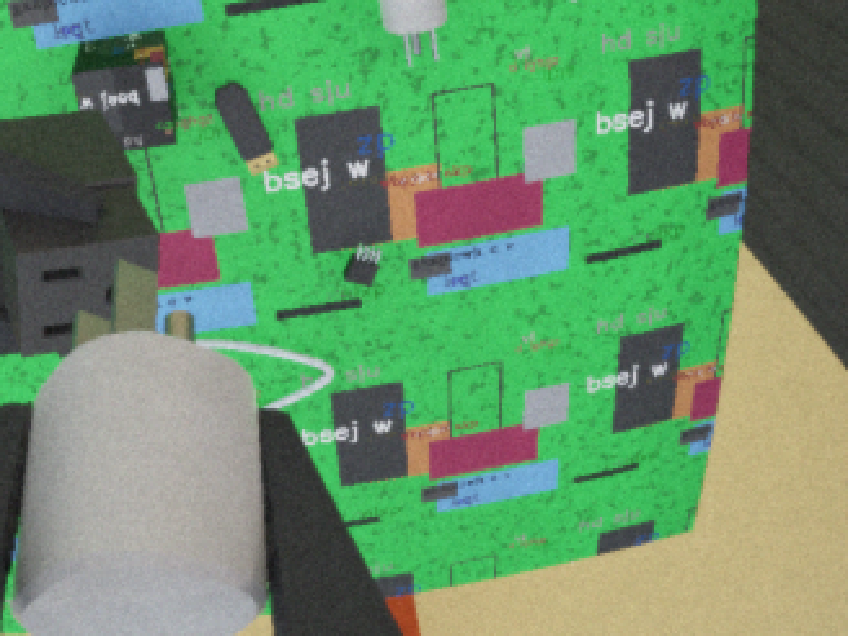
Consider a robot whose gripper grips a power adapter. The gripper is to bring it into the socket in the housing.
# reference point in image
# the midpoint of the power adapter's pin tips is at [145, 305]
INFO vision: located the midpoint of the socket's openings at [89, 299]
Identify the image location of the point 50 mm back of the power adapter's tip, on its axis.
[137, 611]
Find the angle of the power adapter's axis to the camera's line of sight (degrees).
48 degrees
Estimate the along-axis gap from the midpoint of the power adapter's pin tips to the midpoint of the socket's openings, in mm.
30.6 mm
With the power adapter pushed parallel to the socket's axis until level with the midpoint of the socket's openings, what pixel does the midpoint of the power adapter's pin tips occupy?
[93, 201]
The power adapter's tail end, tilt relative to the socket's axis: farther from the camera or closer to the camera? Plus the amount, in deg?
farther, 4 degrees
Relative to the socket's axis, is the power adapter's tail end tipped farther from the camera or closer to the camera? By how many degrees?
farther, 4 degrees
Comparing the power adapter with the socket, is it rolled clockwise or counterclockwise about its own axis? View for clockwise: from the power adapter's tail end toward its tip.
clockwise
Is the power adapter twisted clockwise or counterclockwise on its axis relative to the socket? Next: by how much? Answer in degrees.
clockwise, 26 degrees
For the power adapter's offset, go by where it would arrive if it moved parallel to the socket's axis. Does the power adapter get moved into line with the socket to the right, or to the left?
left
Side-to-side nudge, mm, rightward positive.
-8.0 mm
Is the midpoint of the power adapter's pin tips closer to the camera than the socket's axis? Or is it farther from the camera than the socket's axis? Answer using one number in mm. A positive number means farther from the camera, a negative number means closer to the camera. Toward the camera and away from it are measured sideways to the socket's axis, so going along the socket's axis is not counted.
-19.8
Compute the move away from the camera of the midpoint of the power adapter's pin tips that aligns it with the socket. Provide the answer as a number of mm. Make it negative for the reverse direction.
19.8
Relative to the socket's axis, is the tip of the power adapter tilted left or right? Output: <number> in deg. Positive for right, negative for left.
20
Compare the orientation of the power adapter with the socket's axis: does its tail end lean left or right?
left
